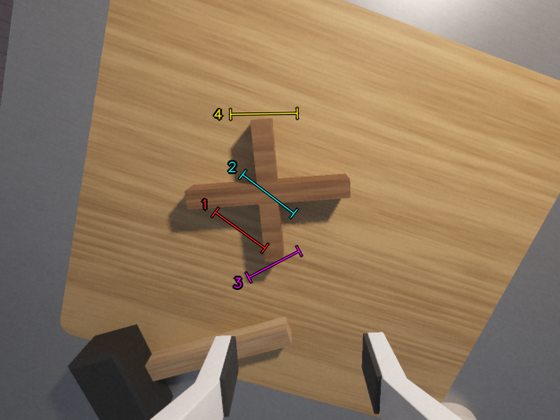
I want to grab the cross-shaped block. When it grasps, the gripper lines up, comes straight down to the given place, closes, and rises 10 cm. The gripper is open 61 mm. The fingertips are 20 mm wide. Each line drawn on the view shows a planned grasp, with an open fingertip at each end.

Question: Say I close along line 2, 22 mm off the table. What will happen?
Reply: It's held firmly, and lifts cleanly.
